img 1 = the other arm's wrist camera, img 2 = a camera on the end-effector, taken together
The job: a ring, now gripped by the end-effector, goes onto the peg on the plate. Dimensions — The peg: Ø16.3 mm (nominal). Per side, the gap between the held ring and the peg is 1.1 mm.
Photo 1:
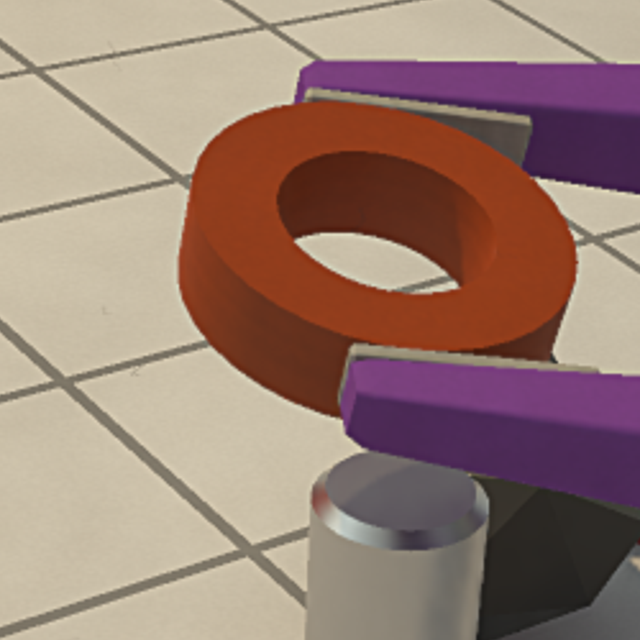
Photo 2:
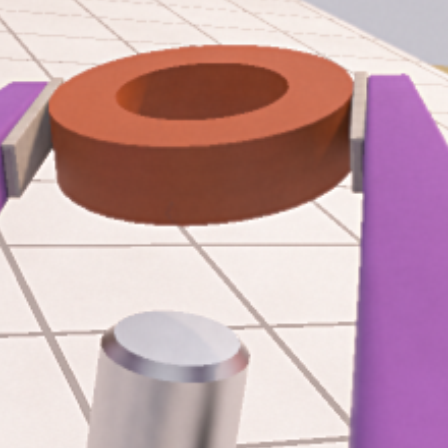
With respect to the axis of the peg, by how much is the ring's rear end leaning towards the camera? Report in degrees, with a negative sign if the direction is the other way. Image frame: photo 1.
10
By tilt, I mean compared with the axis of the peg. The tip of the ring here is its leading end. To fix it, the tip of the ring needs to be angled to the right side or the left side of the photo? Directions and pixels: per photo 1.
It needs to be angled to the right side.
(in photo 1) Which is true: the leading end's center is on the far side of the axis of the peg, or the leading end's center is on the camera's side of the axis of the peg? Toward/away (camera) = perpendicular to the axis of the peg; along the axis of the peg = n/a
Camera's side
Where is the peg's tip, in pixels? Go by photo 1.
(401, 488)
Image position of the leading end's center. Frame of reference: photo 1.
(367, 301)
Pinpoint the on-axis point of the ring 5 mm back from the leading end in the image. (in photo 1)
(379, 254)
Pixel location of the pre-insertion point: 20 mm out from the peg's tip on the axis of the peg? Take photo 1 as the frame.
(415, 288)
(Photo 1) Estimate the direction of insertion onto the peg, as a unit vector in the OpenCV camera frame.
[-0.10, 0.76, 0.64]
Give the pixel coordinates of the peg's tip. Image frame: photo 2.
(177, 336)
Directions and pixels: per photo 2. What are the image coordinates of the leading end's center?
(207, 163)
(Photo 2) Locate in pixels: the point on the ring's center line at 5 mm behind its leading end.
(204, 120)
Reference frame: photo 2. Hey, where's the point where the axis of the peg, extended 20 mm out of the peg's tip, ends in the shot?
(203, 161)
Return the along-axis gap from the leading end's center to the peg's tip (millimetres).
18.7 mm
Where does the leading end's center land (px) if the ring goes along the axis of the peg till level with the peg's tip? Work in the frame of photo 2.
(184, 322)
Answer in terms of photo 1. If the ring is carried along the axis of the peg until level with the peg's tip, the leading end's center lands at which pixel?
(356, 489)
